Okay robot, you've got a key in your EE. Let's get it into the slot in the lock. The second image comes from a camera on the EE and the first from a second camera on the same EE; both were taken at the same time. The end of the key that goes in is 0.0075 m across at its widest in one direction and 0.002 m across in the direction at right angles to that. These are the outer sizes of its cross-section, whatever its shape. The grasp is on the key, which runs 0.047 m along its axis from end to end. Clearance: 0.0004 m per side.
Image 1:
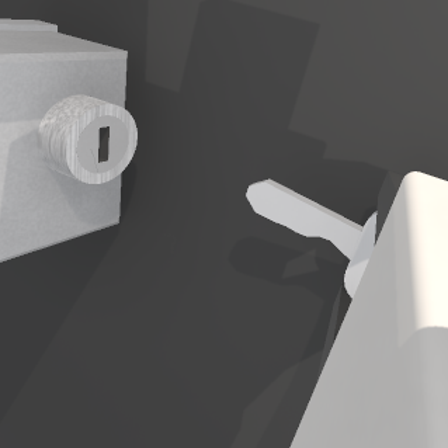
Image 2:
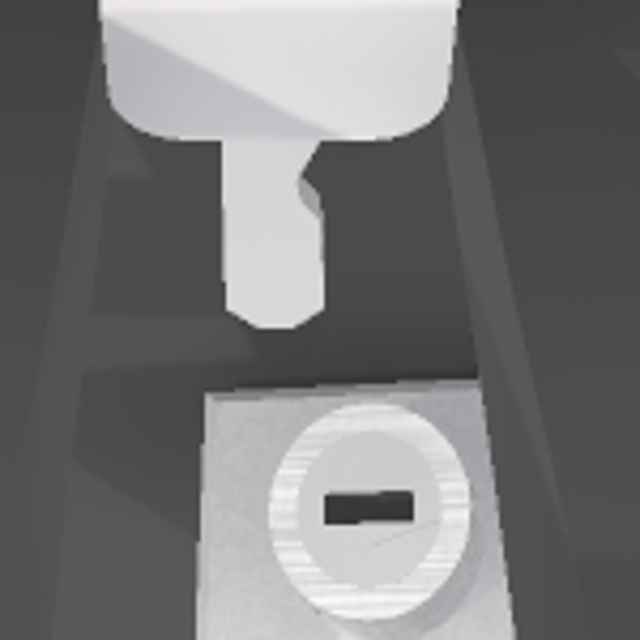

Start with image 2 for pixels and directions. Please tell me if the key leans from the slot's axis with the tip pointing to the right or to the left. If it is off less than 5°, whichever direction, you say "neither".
left
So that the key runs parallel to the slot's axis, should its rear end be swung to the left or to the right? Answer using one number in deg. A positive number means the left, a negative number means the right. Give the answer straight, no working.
13
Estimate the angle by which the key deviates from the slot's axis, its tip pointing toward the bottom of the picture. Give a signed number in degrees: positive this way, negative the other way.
9
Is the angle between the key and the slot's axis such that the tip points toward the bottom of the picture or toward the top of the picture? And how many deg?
down, 9°
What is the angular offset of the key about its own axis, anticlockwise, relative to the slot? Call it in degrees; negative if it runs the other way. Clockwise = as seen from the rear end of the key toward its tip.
2
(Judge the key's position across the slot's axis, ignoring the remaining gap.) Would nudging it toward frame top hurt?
Yes
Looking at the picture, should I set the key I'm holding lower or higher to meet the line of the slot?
lower
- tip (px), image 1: (249, 189)
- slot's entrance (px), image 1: (103, 144)
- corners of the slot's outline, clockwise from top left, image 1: (99, 127), (109, 126), (108, 160), (97, 162)
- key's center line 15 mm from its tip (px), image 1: (313, 222)
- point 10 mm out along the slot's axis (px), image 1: (135, 156)
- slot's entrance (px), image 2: (368, 507)
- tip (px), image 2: (275, 317)
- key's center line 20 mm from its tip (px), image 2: (277, 165)
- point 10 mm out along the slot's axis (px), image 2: (347, 475)
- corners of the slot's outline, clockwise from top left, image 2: (324, 494), (412, 490), (413, 521), (324, 525)
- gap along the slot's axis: 38.4 mm
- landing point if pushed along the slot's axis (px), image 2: (368, 466)
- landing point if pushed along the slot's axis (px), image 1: (117, 142)
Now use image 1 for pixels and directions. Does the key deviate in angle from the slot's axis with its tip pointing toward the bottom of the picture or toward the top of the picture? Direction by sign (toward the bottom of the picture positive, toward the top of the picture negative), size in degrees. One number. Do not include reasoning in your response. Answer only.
-7
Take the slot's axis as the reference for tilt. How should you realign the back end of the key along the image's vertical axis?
Tilt it up
